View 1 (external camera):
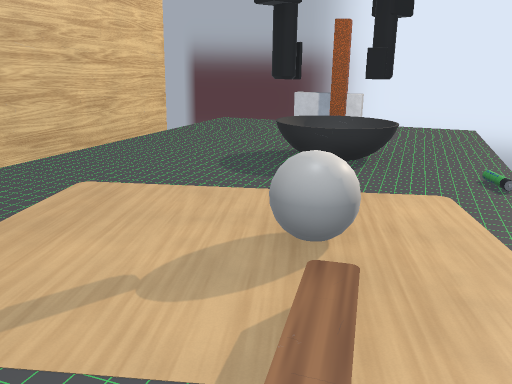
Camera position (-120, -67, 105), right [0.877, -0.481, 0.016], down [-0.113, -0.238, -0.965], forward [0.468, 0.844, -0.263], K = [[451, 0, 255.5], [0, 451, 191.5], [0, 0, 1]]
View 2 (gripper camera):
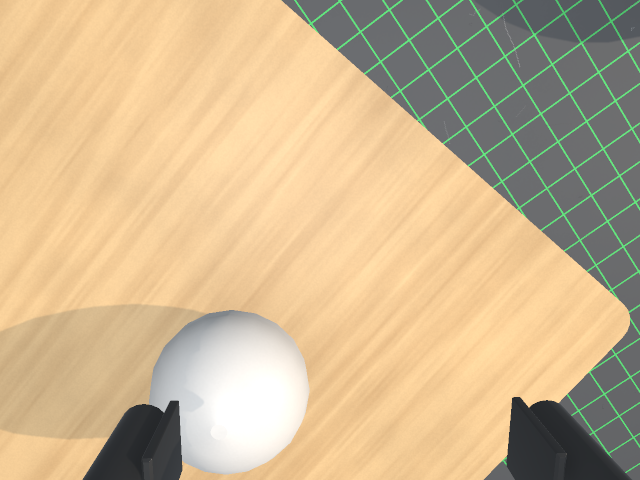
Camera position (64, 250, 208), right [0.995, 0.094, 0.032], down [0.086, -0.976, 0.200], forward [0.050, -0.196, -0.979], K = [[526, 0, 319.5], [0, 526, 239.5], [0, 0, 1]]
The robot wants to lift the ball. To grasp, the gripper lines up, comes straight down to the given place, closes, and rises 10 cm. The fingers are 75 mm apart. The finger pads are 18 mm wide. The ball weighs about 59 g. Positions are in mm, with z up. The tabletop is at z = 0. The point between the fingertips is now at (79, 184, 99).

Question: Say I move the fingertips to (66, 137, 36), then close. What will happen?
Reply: A finger hits the ball on the way in.

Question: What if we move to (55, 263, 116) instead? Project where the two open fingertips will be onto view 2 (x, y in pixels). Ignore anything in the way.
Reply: (25, 47) and (479, 52)

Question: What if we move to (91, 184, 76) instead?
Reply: (243, 389) and (516, 386)
